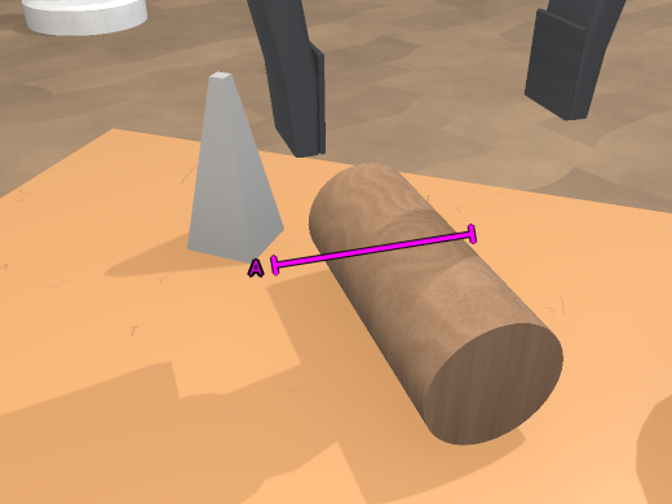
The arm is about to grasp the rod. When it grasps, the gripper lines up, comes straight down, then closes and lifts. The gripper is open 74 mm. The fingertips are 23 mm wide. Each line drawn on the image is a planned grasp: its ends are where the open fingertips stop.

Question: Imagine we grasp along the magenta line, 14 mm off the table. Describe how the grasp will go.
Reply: It's held firmly, and lifts cleanly.
